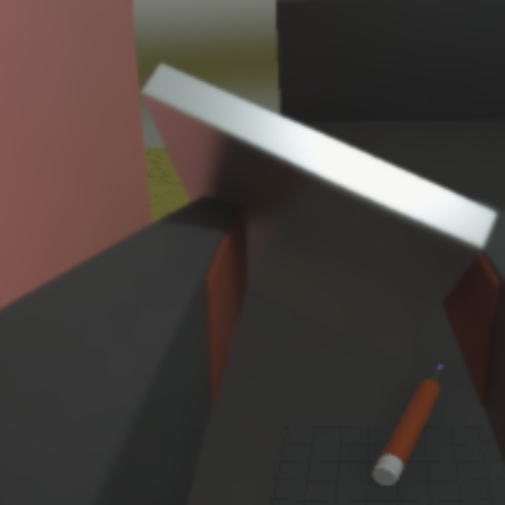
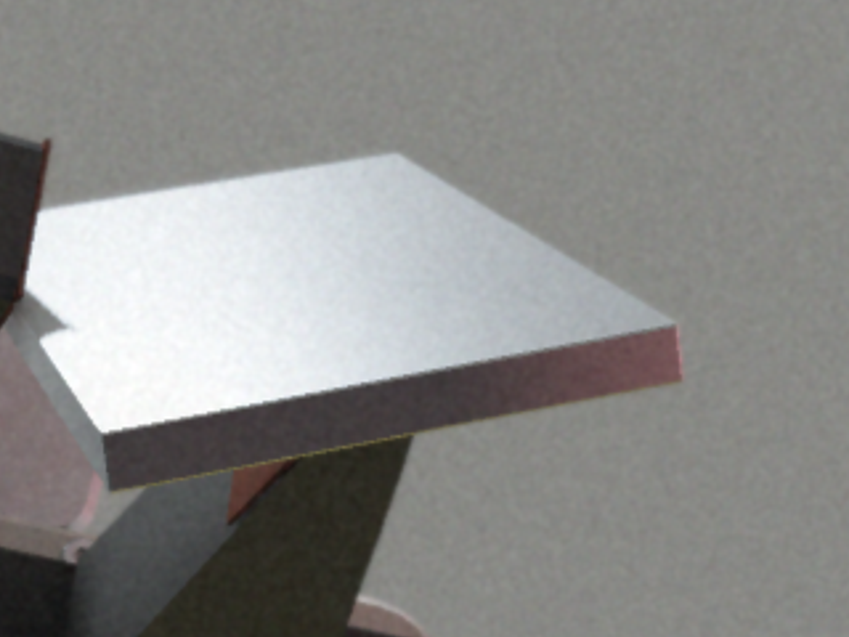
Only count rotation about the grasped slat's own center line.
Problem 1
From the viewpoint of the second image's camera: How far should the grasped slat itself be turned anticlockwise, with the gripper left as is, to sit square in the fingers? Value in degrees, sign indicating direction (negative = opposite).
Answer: -24.9

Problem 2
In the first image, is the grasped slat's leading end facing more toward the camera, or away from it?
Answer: away
